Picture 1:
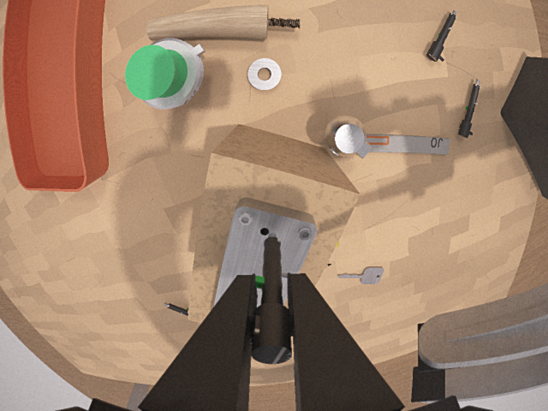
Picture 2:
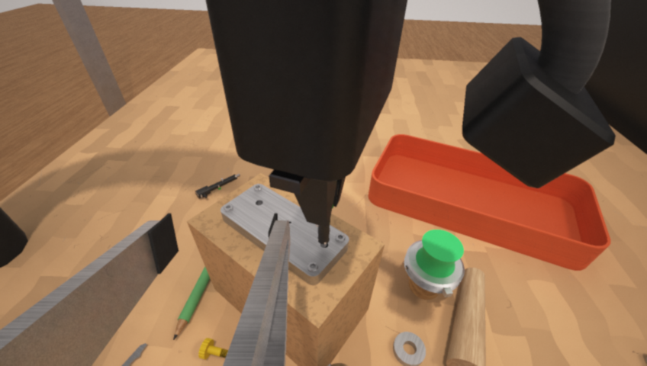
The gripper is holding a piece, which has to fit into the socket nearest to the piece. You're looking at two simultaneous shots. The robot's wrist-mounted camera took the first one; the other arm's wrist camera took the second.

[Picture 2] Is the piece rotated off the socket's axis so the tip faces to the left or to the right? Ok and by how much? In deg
0°
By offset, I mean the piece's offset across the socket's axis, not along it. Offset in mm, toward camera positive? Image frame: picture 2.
3.3 mm
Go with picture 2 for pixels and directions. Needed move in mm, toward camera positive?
-3.3 mm
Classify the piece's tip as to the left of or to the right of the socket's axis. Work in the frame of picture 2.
Left
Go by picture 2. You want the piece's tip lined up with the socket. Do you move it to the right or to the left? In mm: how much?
1.1 mm right
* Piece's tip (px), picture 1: (272, 236)
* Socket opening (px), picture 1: (264, 231)
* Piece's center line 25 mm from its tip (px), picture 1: (272, 274)
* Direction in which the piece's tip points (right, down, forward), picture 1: [0.00, -0.45, 0.89]
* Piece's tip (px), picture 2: (323, 245)
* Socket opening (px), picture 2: (325, 245)
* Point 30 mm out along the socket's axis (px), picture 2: (326, 212)
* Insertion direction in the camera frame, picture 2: [-0.02, 0.75, 0.66]
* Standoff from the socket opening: 4.0 mm
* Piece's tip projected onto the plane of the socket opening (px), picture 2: (323, 249)
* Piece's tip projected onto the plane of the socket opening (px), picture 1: (272, 231)
